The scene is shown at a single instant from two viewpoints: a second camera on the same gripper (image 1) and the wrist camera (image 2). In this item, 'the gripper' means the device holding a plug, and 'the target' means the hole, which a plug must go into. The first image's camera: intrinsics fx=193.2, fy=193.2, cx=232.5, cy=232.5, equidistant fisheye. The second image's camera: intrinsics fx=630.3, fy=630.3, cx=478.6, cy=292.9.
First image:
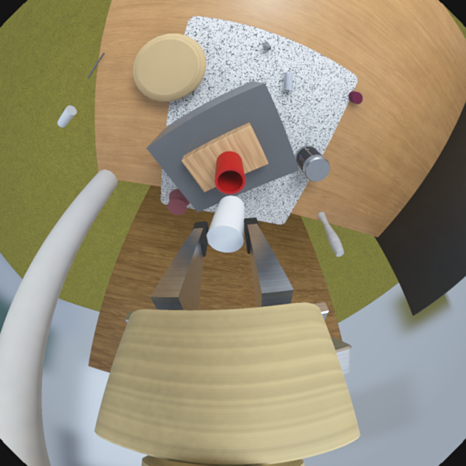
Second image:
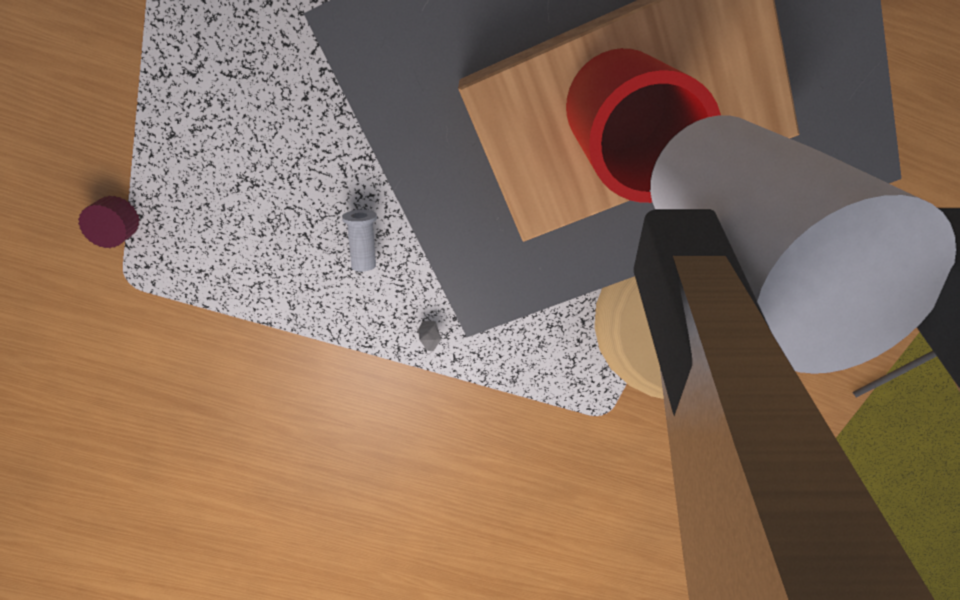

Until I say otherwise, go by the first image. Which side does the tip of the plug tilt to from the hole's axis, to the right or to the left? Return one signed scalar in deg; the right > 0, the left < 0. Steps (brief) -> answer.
Tip at (231, 206)
30 mm back along its center line: (227, 228)
If it were straight, that would be at (232, 230)
The difference has a component of 5.4 px to the left
At about 1.26 px/mm, that's 5.4 / 1.26 = 4.3 mm
Its rear end leans asin(4.3 / 30) = 8° that way, so its tip points to the right
Final answer: +8
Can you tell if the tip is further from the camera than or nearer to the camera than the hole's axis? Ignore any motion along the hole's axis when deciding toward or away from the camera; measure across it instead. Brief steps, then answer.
The first image: tip at (231, 206), hole at (230, 181)
The second image: tip at (709, 176), hole at (655, 139)
Let g be the gap along the axis, d the offset away from the first image's camera, and s the offset to the right in the first image
s ≈ 0.2 mm
In the first image it looks 23.0 mm out along the axis: 0.51 g + 0.86 d = 23.0
In the second image it looks 12.3 mm out along the axis: 0.35 g - 0.59 d - 0.73 s = 12.3
Solving: g = 40.3 mm, d = 2.8 mm
Final answer: Further
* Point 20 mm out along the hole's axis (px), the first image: (230, 191)
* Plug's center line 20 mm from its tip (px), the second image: (764, 219)
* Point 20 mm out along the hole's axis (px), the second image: (678, 161)
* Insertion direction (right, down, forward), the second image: [0.00, -0.46, 0.89]
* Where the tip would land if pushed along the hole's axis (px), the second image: (656, 128)
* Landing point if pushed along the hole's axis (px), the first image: (230, 183)
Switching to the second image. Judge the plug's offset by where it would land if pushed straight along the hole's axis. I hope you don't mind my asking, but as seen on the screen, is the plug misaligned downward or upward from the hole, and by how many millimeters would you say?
Upward, 2.8 mm
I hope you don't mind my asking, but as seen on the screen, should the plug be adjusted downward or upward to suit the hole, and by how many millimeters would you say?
Downward, 2.8 mm
